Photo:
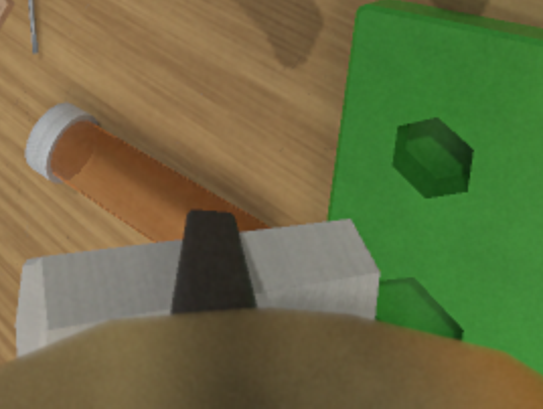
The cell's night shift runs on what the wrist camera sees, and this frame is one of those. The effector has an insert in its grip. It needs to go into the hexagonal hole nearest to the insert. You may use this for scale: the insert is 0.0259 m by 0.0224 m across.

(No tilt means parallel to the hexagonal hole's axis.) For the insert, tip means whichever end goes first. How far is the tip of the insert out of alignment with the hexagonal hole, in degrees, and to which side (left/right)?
33 degrees, right

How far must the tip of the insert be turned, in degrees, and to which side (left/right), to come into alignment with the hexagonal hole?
33 degrees, left

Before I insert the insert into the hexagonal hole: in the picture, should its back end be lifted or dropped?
Dropped

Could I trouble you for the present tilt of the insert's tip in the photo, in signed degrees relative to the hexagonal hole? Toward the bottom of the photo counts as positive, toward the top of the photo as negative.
+6°

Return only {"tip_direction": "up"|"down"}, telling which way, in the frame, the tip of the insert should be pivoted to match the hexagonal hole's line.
{"tip_direction": "up"}

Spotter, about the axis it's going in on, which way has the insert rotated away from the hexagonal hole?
Counterclockwise

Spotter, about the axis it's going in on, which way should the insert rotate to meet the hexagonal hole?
Clockwise

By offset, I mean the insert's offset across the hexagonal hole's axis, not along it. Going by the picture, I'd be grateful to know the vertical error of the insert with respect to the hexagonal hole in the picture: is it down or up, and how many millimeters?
Down, 10.8 mm

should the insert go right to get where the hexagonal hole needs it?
yes

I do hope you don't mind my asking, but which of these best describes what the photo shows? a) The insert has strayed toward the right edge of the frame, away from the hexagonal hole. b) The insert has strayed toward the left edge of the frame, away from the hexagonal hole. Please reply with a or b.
b
